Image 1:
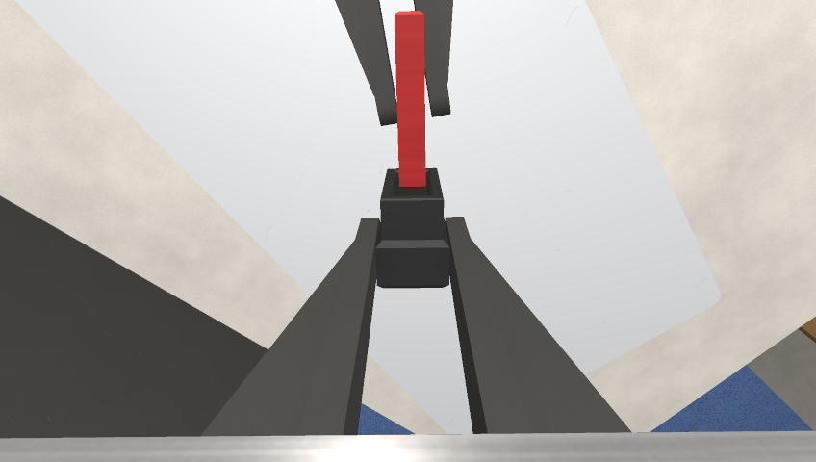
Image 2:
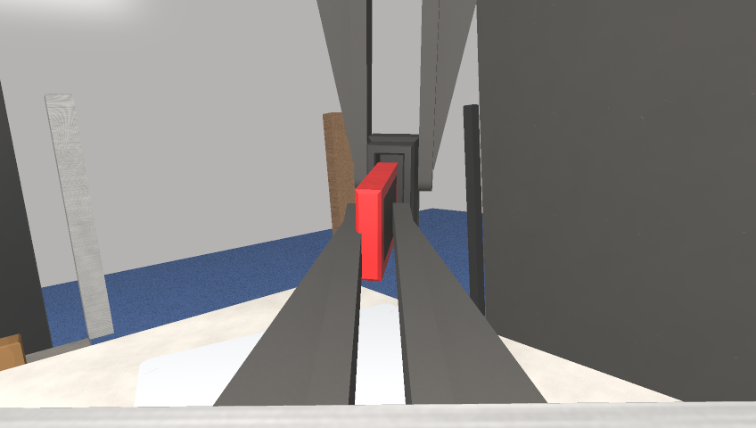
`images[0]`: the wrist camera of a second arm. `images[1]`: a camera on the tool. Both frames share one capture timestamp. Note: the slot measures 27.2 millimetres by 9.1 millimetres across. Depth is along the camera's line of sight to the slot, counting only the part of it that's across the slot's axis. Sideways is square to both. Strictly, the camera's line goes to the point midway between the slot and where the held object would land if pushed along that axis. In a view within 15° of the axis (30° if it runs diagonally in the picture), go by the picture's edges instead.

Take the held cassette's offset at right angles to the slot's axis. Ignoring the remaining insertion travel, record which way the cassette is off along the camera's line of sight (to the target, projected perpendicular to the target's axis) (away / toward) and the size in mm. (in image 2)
Away, 1.1 mm

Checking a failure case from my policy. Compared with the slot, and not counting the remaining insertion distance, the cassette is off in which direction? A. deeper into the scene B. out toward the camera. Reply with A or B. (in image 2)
A

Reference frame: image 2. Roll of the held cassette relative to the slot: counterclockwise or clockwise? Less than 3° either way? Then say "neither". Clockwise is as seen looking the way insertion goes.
neither

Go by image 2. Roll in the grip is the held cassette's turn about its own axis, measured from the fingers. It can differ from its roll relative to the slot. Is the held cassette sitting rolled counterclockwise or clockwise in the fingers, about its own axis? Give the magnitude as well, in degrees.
0°
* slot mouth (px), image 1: (412, 181)
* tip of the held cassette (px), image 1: (412, 178)
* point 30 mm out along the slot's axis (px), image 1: (410, 66)
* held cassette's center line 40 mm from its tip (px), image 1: (409, 20)
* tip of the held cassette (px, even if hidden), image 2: (388, 197)
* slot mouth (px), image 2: (388, 194)
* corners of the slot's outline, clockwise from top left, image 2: (375, 154), (402, 155), (401, 232), (376, 231)
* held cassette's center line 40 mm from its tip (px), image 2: (368, 236)
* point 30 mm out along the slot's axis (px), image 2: (375, 219)
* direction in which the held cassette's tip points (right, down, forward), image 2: [0.15, -0.28, 0.95]
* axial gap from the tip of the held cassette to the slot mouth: 0.6 mm
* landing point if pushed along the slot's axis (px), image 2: (388, 197)
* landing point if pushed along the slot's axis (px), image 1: (412, 180)
